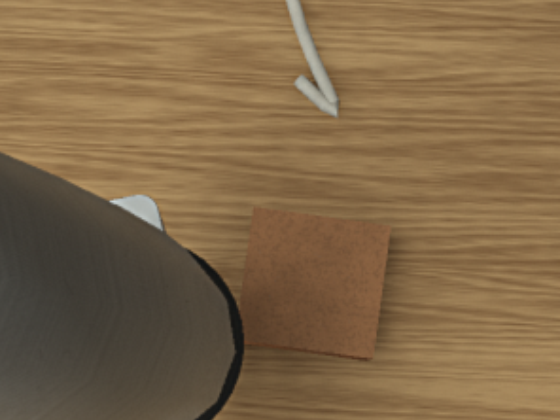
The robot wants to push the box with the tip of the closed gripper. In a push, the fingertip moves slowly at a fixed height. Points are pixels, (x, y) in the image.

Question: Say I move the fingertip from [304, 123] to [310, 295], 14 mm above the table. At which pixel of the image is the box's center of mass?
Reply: [310, 285]

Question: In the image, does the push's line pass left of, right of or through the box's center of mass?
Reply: Through it

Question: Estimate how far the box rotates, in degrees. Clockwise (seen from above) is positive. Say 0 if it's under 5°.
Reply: 0
